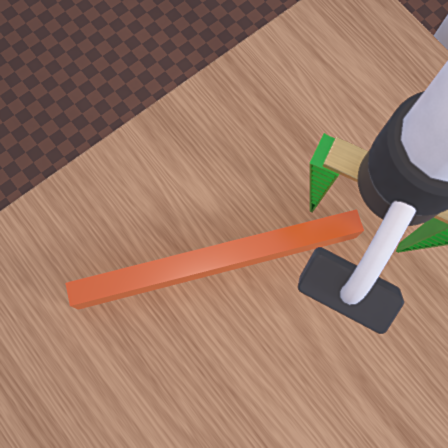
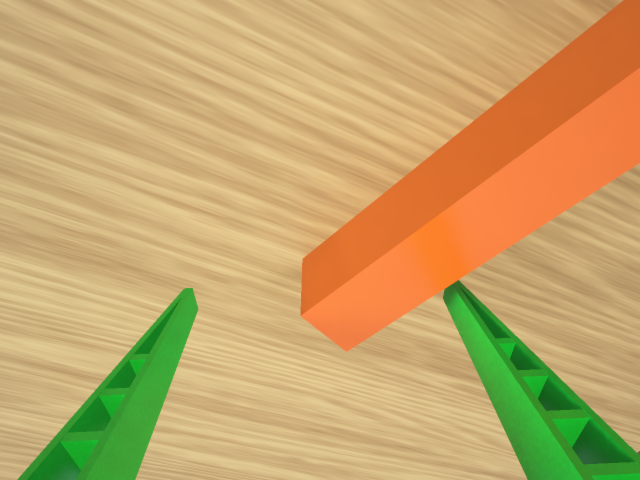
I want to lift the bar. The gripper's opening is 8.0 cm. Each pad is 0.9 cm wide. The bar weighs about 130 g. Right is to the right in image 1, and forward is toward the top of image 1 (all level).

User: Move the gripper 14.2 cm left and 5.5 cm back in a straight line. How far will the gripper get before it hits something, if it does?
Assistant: About 8.4 cm
